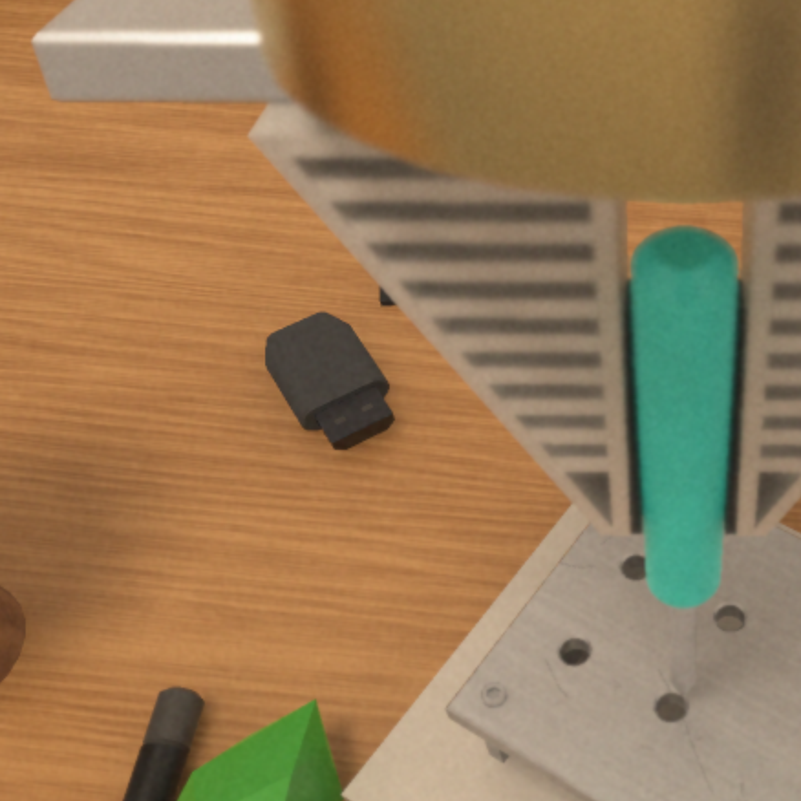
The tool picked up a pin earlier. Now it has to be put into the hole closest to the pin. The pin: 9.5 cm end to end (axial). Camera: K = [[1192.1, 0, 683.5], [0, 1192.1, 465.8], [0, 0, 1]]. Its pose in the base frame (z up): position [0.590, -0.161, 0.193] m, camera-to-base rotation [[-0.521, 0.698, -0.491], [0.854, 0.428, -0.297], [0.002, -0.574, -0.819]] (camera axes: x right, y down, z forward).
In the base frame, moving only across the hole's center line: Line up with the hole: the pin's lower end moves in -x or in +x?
+x

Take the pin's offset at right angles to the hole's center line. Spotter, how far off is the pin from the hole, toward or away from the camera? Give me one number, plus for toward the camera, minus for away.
-0.7 mm

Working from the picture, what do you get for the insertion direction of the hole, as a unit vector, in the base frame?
[0.00, 0.00, -1.00]

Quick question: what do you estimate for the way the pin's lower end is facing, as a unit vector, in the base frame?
[-0.01, 0.00, -1.00]

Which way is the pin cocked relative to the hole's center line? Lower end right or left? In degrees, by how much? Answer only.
0°

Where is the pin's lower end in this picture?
[683, 694]

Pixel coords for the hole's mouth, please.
[671, 705]

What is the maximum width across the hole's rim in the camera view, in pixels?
31 px

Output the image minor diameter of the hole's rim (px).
28 px

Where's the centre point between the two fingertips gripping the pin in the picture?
[683, 511]

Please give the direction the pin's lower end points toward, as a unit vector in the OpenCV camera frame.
[0.00, 0.57, 0.82]

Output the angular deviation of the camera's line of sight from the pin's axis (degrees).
24°

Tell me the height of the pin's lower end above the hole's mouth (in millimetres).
2.8 mm

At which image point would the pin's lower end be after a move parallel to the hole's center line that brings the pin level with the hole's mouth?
[683, 701]
